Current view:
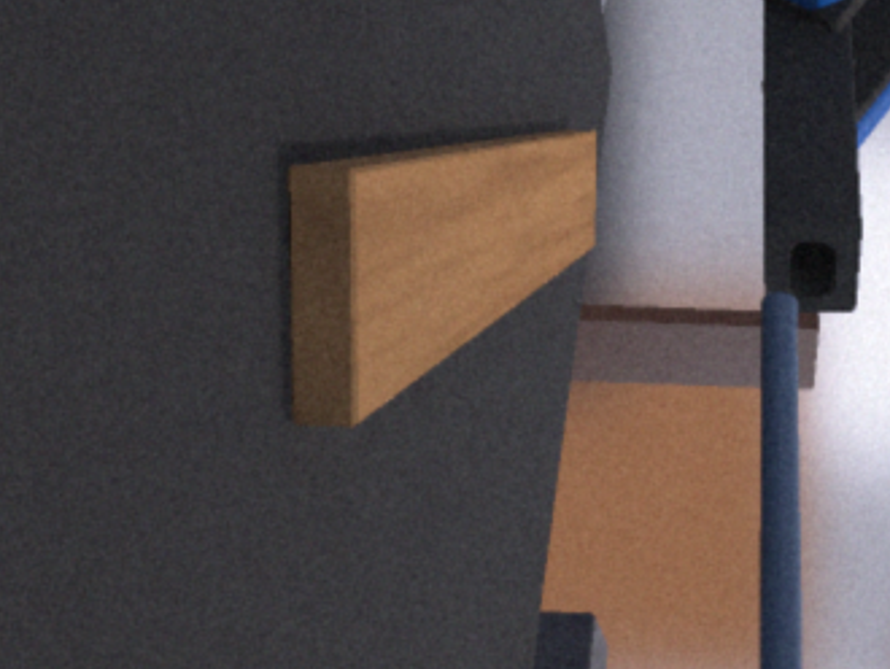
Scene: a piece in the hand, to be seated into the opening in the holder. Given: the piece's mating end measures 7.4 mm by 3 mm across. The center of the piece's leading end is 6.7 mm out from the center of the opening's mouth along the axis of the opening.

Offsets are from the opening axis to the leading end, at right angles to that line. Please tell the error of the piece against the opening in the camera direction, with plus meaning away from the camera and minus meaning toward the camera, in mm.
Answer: -3 mm
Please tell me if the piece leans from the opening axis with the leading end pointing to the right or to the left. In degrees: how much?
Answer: 0°
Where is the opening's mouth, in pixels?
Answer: [811, 271]
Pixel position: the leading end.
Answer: [778, 316]
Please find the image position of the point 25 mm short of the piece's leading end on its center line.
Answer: [780, 600]
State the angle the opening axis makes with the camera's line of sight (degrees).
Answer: 53°
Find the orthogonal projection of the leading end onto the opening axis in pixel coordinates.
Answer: [813, 333]
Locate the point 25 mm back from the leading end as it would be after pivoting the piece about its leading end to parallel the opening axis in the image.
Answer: [780, 600]
